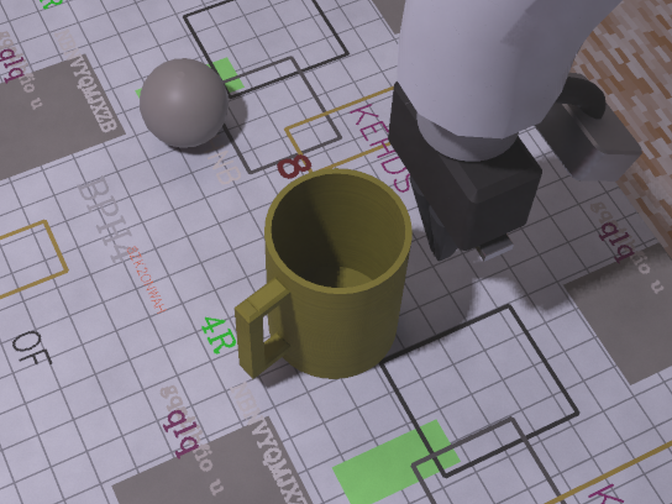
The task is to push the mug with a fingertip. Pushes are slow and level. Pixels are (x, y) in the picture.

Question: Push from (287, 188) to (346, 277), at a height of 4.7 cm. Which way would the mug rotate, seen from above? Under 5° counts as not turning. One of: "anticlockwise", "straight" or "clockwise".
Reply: clockwise
